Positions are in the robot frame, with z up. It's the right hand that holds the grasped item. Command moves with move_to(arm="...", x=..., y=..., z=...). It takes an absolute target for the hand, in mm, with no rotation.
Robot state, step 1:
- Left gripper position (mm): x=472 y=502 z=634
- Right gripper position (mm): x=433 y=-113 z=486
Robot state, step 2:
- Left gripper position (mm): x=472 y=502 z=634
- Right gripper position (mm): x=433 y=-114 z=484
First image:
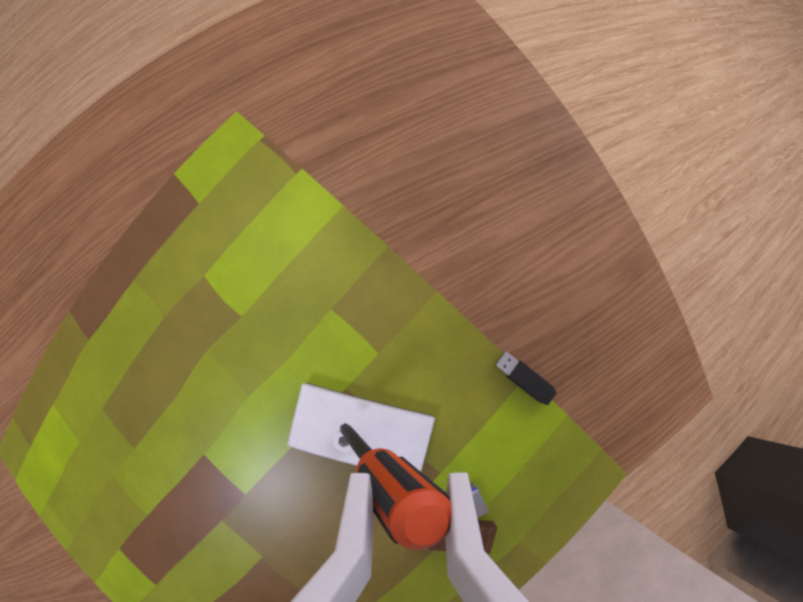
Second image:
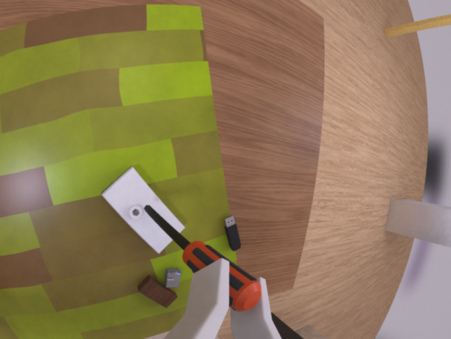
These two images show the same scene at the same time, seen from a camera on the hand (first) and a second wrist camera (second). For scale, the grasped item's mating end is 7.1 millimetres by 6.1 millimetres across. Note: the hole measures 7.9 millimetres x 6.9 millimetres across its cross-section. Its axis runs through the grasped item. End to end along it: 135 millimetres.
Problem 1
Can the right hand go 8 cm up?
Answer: move_to(arm="right", x=433, y=-114, z=564)
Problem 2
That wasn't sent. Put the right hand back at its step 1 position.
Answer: move_to(arm="right", x=433, y=-113, z=486)
